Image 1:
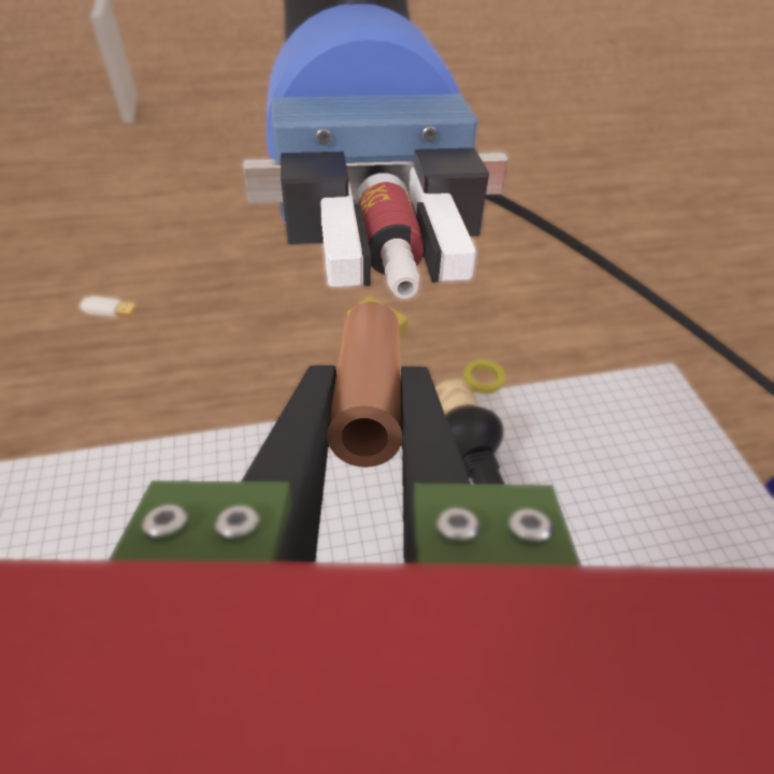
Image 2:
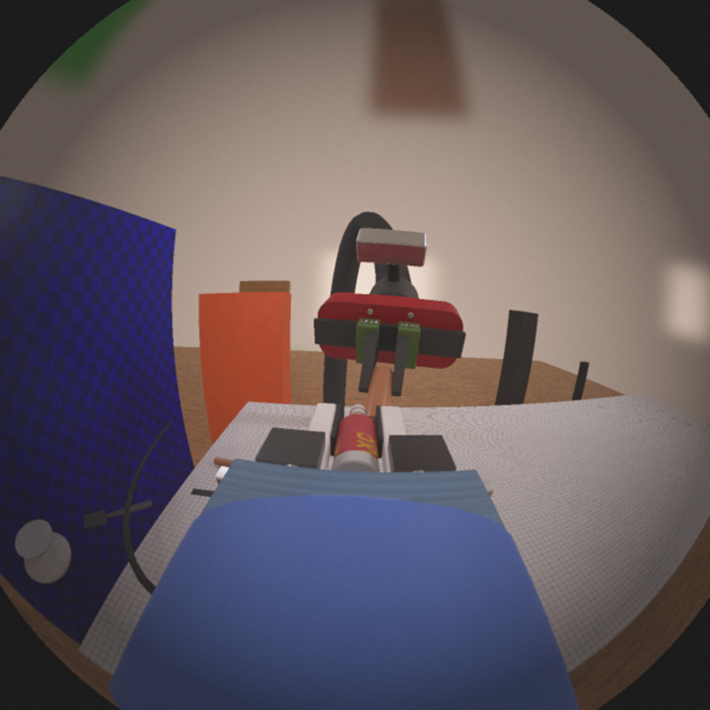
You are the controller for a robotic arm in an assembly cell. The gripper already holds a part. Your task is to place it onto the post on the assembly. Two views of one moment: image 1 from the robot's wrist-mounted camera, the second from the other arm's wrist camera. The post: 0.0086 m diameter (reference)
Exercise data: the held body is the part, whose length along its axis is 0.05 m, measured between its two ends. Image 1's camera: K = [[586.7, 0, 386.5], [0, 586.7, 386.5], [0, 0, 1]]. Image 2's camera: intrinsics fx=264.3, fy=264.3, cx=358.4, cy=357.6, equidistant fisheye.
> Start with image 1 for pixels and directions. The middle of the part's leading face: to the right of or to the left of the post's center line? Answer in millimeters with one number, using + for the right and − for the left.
-10.7
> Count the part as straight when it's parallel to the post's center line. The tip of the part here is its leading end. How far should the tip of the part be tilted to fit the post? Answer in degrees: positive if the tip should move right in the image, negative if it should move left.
-5.1°
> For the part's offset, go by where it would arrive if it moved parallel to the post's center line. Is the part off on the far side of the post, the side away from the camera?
Yes
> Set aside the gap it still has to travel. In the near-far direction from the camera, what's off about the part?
It's too far from the camera.
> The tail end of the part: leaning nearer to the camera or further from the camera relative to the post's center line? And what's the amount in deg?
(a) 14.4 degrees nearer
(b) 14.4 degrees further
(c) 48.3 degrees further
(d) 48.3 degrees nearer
a
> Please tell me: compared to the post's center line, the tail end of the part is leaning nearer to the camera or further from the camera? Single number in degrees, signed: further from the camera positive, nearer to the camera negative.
-14.4
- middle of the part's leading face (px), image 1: [372, 326]
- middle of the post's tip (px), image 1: [405, 288]
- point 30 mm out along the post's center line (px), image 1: [425, 365]
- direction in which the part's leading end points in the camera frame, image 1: [0.01, -0.51, 0.86]
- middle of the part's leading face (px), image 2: [374, 426]
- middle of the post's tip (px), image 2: [358, 410]
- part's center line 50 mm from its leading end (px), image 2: [382, 374]
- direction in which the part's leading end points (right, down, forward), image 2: [-0.16, 0.49, -0.85]
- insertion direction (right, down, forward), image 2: [-0.02, 0.30, -0.95]
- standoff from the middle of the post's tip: 2.0 mm
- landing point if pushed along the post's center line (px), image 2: [374, 428]
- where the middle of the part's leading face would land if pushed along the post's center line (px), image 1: [371, 321]
